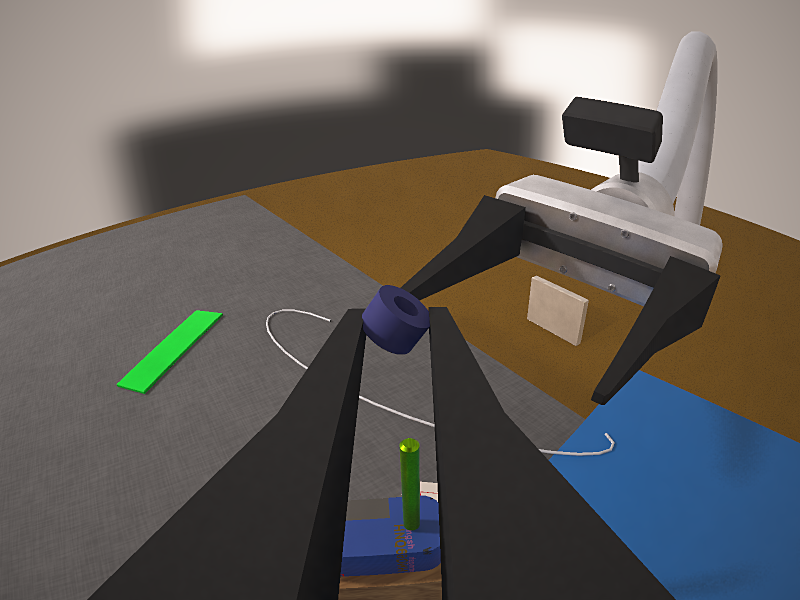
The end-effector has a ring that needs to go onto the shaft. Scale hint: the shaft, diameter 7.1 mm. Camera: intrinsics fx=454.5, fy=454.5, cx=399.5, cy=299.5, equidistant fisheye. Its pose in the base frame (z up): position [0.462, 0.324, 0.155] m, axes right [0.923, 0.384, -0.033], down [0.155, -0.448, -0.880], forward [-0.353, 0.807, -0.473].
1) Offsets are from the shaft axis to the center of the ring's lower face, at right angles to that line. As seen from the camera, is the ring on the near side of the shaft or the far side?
far
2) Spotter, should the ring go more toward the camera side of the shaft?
Yes
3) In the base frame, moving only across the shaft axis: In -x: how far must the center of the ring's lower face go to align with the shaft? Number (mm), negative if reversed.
-6
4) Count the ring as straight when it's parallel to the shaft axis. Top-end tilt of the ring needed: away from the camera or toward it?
The top end needs tilting 3° away from the camera.
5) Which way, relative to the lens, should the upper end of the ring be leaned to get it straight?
Away from the lens
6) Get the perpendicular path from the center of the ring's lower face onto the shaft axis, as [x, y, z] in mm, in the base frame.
[6.3, 0.4, 0.0]
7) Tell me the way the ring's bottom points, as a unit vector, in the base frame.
[-0.53, -0.19, -0.83]
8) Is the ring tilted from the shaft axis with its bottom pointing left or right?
left
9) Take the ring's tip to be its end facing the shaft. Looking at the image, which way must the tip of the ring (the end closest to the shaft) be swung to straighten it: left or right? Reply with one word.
right
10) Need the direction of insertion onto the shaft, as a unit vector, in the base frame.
[0.00, 0.00, -1.00]
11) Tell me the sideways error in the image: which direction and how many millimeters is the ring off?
Left, 6 mm
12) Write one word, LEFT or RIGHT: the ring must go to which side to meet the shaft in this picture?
RIGHT
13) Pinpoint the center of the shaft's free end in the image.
[409, 442]
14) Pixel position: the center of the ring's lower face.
[386, 333]
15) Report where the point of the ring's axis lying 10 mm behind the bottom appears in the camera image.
[404, 308]
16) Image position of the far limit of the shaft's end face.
[409, 438]
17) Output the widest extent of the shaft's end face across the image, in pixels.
13 px
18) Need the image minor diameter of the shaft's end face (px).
9 px
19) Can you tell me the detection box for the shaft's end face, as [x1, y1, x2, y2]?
[402, 438, 416, 447]
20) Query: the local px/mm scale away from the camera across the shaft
2.0
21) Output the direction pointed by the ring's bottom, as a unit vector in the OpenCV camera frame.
[-0.53, 0.73, 0.42]
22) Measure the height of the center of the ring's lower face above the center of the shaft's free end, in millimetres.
45 mm
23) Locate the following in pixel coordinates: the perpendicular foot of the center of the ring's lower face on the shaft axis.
[406, 336]
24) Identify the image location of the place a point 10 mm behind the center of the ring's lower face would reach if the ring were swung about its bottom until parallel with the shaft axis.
[384, 303]
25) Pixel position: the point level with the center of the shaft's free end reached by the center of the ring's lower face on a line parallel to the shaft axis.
[392, 439]
